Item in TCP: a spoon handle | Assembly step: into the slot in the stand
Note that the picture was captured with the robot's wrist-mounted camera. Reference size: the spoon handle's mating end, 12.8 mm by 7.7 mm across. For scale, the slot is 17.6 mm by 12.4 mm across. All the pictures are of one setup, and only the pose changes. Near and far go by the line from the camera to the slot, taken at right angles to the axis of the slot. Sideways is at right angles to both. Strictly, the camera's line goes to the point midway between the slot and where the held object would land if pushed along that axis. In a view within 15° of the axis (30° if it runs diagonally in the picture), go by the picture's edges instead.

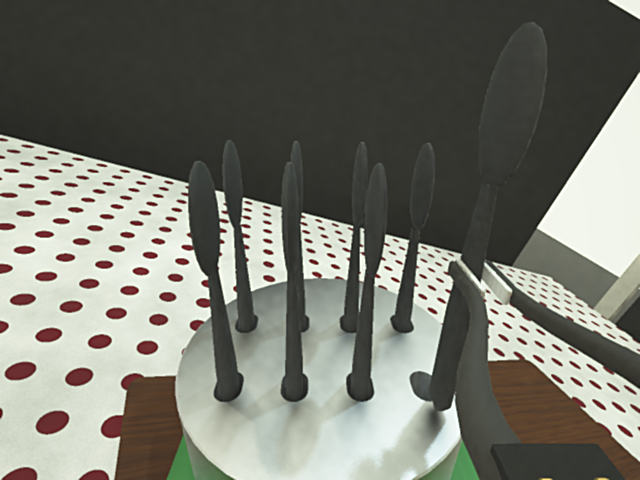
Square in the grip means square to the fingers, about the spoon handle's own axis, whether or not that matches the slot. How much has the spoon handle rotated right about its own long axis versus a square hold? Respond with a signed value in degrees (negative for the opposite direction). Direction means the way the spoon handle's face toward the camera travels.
0
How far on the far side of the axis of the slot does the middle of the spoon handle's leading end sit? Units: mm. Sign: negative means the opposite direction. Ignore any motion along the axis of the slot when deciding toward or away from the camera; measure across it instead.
-10.1
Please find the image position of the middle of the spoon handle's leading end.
[438, 403]

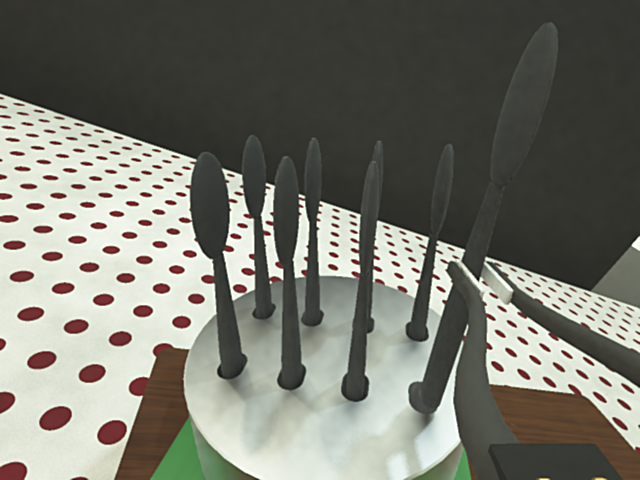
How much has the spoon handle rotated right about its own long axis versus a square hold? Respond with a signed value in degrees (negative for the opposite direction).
-12
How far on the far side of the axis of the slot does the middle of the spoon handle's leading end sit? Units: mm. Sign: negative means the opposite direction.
-3.5
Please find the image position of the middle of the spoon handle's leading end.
[428, 401]

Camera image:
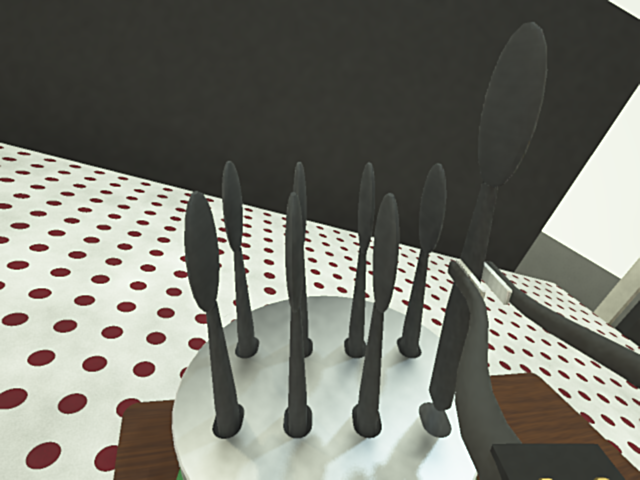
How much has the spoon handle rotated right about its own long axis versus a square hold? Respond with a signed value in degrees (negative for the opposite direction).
0
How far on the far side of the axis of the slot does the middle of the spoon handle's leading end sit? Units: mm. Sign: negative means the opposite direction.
0.0
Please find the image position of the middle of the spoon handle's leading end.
[438, 403]

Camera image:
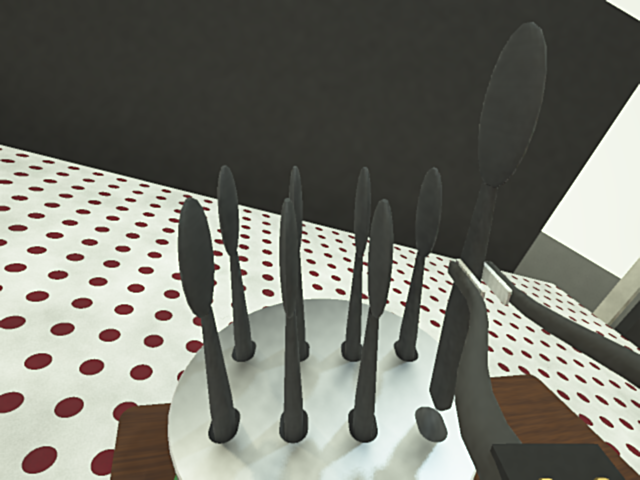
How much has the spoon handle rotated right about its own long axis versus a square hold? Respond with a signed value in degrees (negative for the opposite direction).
0
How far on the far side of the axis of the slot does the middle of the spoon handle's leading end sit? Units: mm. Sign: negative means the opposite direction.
1.7
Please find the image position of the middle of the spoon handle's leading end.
[438, 403]
